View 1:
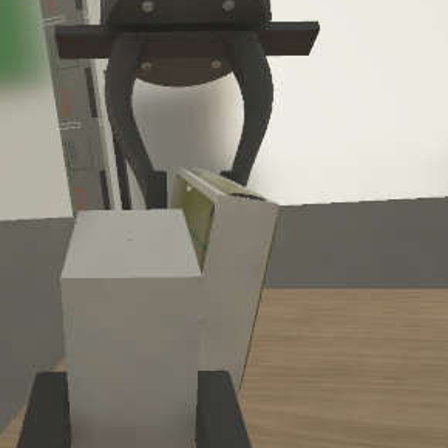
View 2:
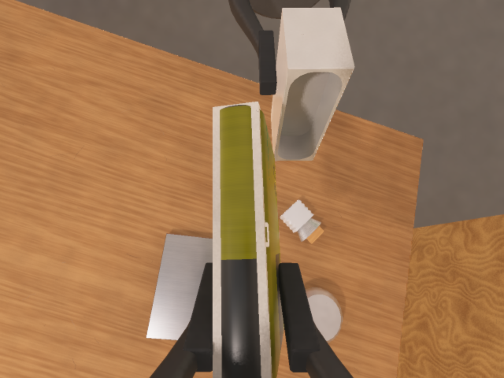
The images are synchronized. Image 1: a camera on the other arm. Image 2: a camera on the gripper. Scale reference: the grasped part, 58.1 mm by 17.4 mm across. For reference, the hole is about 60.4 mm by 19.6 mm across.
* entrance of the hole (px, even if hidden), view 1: [131, 331]
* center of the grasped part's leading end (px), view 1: [226, 306]
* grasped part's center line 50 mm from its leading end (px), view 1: [196, 255]
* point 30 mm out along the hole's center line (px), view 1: [131, 274]
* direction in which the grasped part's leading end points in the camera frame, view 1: [0.01, 0.18, -0.98]
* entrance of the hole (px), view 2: [303, 126]
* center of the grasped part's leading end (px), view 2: [250, 138]
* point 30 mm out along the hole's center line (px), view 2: [310, 186]
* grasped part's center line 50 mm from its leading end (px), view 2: [254, 258]
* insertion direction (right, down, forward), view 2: [-0.01, -0.92, 0.39]
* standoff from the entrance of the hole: 8 mm
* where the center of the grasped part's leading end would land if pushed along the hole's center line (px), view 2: [249, 123]
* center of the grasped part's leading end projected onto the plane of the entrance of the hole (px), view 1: [232, 323]
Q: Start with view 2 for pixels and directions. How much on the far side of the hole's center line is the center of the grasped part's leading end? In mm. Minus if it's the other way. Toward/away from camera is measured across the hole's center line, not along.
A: -5
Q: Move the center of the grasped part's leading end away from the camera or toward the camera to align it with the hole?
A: away
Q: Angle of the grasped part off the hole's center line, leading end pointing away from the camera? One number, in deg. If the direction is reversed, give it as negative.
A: -11
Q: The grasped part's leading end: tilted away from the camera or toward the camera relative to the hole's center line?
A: toward
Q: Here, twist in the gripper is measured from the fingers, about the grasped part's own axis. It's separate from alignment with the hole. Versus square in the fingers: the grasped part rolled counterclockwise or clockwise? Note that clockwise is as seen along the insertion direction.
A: counterclockwise
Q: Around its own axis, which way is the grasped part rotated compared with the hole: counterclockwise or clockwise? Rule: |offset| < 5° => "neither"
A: counterclockwise
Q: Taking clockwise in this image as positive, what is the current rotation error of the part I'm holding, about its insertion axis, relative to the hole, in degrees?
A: -10°
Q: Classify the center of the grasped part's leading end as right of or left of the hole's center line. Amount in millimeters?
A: left, 24 mm
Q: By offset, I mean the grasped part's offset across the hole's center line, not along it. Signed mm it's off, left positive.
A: 24 mm
